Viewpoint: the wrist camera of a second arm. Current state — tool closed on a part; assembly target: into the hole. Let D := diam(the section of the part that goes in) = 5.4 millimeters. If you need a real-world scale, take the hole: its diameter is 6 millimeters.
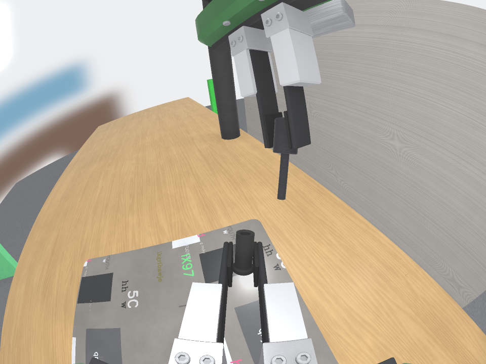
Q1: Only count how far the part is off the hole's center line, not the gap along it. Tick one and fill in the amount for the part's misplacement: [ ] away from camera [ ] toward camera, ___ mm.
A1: Away from camera, 22.6 mm

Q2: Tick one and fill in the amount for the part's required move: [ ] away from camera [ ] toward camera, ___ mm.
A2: Toward camera, 22.6 mm

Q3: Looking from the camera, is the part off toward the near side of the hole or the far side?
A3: Far side

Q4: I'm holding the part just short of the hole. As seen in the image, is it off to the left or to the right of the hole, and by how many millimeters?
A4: To the right, 19.6 mm

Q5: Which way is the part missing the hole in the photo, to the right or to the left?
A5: It's missing it to the right.

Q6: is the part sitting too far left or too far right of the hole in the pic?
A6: too far right
